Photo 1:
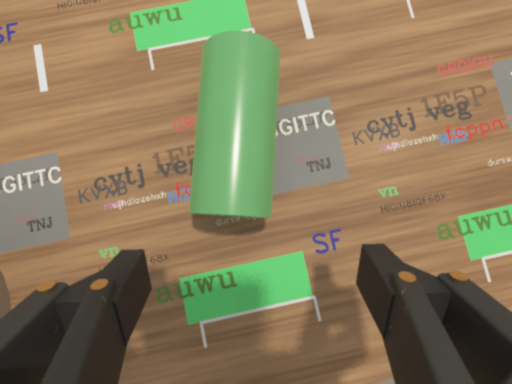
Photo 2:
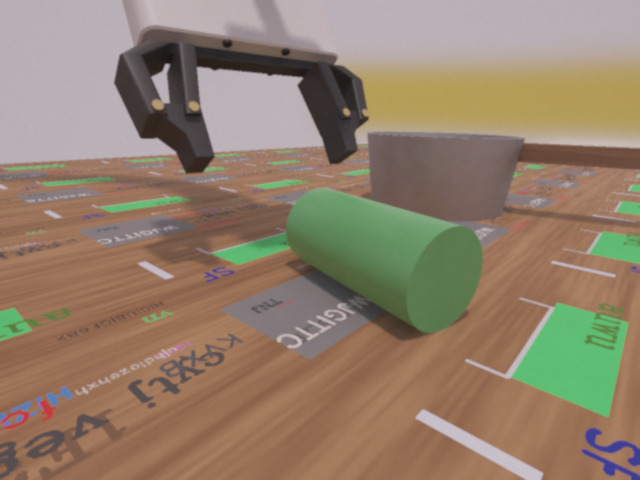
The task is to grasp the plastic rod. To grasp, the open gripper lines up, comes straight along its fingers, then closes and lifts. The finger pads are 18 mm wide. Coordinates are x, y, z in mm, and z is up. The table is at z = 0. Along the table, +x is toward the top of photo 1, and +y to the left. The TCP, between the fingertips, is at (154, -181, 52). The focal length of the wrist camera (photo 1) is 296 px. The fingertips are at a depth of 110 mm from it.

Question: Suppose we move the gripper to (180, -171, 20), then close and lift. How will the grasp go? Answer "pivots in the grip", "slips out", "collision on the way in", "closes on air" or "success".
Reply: success

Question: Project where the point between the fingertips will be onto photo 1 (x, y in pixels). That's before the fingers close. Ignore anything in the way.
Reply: (232, 202)
